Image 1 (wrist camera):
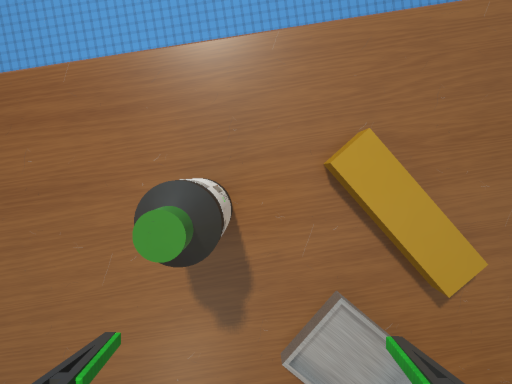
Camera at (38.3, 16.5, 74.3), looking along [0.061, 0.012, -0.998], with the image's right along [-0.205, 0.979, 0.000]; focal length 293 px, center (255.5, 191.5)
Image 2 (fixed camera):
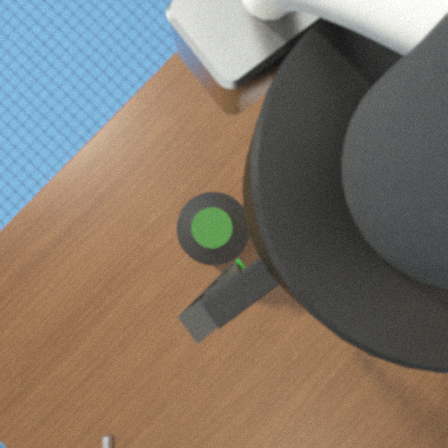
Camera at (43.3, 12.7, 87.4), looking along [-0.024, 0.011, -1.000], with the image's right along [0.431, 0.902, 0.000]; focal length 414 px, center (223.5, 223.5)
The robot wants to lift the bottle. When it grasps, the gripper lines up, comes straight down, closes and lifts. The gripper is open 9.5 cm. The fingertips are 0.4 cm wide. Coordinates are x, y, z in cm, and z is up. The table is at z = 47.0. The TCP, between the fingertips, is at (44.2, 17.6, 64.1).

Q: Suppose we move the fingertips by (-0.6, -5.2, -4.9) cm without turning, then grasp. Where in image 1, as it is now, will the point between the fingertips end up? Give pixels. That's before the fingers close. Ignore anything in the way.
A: (158, 257)

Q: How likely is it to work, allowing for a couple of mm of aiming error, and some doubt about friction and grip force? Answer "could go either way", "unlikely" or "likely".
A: unlikely

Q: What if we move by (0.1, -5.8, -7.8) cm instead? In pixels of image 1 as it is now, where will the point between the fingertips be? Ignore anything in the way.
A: (163, 252)

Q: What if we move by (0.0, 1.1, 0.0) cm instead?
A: (284, 346)

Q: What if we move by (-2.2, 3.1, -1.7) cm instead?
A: (337, 281)

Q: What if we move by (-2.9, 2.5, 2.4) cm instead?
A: (362, 308)
